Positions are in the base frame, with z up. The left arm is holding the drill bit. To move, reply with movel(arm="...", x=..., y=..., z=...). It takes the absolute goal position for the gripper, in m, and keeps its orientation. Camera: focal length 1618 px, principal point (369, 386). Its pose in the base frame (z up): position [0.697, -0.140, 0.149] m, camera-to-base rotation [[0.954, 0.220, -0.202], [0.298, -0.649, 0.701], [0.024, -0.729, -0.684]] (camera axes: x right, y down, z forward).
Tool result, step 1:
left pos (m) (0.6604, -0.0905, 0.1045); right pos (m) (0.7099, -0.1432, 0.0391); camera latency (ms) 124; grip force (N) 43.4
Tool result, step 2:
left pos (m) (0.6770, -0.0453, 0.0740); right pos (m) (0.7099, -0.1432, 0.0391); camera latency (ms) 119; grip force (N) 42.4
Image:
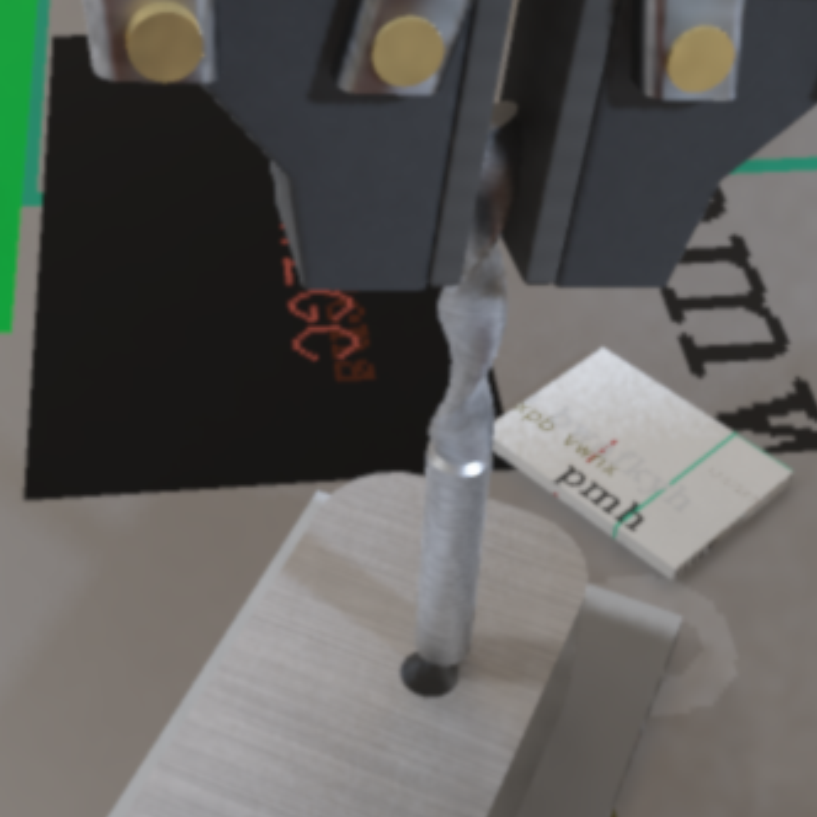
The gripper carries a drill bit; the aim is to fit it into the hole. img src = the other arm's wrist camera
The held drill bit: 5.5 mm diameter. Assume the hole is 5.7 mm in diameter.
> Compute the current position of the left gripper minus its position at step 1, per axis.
(0.0166, 0.0452, -0.0305)
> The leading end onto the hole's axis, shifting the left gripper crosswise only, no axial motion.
movel(arm="left", x=0.6765, y=-0.0480, z=0.0740)
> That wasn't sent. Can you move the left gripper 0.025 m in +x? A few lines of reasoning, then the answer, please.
Now at (0.6770, -0.0453, 0.0740)
Move by (0.0250, 0.0000, 0.0000)
x: 0.6770 + 0.0250 = 0.7020
y: -0.0453 + 0.0000 = -0.0453
z: 0.0740 + 0.0000 = 0.0740
=> movel(arm="left", x=0.7020, y=-0.0453, z=0.0740)
